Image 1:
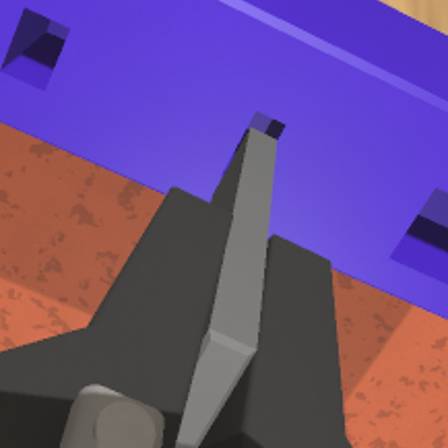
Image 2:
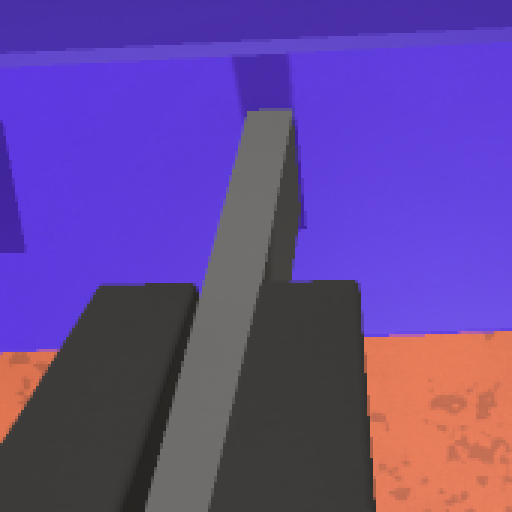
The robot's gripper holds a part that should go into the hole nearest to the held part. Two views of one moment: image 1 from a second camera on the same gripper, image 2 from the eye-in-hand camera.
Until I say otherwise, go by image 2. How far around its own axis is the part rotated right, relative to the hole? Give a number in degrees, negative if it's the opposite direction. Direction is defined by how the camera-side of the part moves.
2
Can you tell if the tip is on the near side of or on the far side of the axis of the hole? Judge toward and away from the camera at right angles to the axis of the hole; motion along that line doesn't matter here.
near side
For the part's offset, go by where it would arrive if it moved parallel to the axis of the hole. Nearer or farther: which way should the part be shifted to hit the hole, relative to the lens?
Farther
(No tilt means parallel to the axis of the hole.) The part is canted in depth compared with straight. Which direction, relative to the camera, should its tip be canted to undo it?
Away from the camera
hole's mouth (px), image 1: (253,150)
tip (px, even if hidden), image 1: (245,165)
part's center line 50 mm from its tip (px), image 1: (205,370)
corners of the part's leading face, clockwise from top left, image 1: (252,130), (272,140), (238,200), (218,190)
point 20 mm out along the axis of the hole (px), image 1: (235,220)
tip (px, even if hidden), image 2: (275,159)
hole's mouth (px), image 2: (277,176)
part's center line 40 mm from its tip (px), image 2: (221,436)
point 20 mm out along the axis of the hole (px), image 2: (253,267)
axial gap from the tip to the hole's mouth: 1 mm
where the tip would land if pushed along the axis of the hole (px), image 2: (276,155)
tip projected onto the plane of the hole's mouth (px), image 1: (246,162)
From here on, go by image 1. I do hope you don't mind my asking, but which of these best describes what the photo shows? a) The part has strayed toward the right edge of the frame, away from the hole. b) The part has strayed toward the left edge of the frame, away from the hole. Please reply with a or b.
b
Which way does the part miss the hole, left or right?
left
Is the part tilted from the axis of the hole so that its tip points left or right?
left
